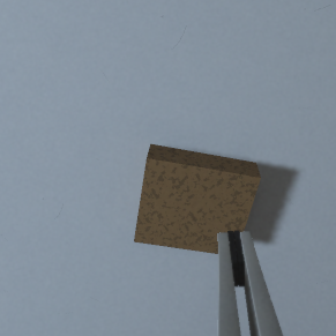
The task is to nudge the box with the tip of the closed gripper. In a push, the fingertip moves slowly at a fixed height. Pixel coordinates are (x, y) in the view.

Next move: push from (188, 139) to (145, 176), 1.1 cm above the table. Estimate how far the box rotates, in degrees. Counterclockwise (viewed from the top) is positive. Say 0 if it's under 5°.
31
